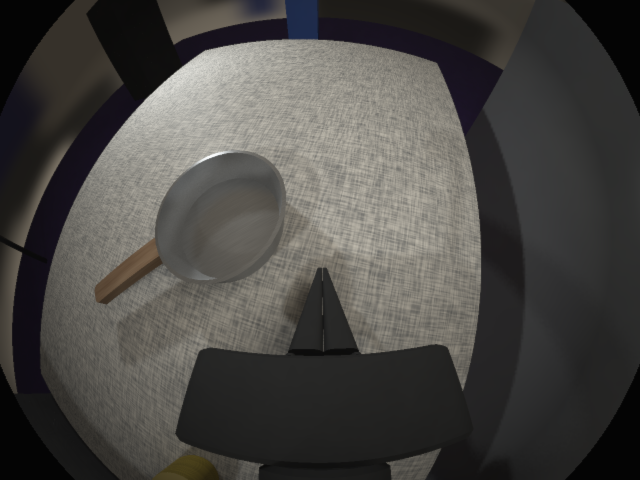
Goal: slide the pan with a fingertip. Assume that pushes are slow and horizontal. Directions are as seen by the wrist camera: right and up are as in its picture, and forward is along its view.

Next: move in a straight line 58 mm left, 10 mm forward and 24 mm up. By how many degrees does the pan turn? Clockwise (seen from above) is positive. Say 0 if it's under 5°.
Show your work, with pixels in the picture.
The push goes from (322, 274) to (256, 244).
In the picture, it goes mostly left.
The center of mass is at (213, 224).
The push's line passes through the center of mass.
Pushing left, through the center of mass, slides it with almost no turn.
Answer: 0
